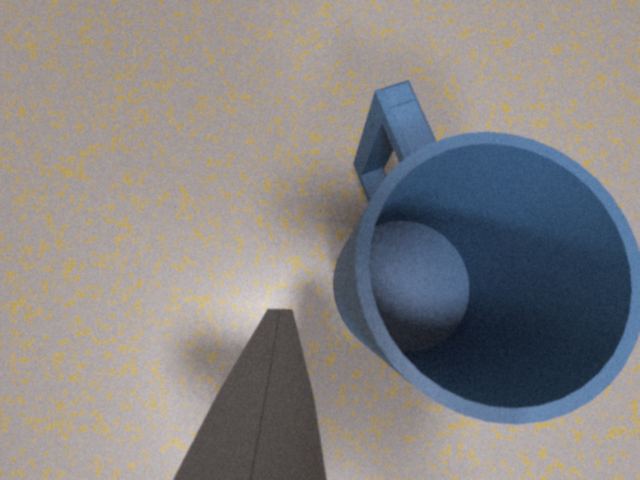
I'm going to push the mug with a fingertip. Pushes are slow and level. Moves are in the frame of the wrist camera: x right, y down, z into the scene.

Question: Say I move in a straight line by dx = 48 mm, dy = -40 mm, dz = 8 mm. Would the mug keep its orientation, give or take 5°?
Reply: No.
